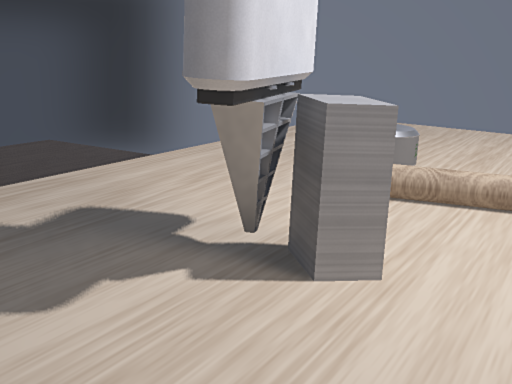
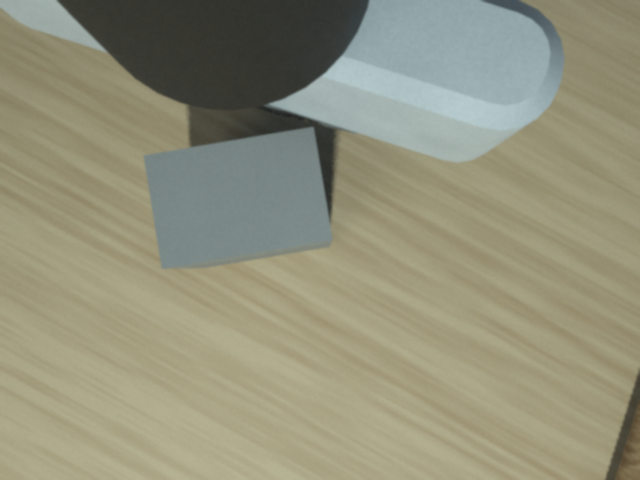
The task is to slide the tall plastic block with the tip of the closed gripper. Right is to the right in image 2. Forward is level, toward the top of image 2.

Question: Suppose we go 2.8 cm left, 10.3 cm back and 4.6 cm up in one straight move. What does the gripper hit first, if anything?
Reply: The tall plastic block
